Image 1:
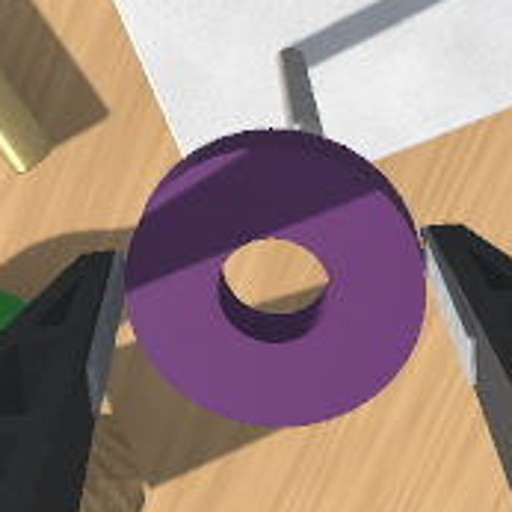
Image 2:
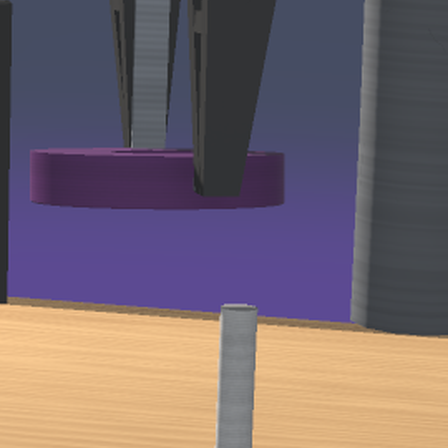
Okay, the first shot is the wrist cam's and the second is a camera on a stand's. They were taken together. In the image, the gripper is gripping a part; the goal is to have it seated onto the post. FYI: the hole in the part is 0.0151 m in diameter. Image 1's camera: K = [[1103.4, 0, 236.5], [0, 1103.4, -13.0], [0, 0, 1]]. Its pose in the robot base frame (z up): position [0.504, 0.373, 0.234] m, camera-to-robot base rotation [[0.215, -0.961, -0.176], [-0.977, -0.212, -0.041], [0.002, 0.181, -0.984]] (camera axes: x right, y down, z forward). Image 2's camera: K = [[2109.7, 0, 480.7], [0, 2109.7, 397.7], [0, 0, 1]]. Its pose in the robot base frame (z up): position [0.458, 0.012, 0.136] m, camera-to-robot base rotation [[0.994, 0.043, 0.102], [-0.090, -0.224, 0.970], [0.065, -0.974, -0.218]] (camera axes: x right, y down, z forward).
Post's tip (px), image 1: (305, 140)
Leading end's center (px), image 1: (276, 264)
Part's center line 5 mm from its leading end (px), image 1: (274, 281)
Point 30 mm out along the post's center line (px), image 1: (320, 216)
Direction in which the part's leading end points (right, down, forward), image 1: [0.08, -0.20, 0.98]
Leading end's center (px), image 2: (158, 202)
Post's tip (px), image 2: (239, 307)
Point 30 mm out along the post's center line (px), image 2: (246, 122)
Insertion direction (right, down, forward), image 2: [-0.06, 0.97, 0.22]
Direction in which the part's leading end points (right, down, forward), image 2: [-0.02, 0.99, 0.14]
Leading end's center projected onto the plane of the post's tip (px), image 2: (155, 301)
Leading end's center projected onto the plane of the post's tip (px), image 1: (272, 219)
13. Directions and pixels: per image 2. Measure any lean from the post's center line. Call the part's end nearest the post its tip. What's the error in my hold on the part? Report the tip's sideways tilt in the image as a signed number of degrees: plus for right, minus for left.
2.2°
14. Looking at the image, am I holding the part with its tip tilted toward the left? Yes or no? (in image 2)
No
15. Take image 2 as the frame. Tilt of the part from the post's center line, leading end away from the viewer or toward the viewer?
Toward
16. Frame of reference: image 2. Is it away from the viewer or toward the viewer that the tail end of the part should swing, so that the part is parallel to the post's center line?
Toward
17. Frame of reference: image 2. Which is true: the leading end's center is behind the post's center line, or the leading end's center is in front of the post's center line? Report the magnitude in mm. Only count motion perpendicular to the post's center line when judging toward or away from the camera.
3 mm behind
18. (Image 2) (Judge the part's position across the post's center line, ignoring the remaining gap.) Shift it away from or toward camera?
Toward
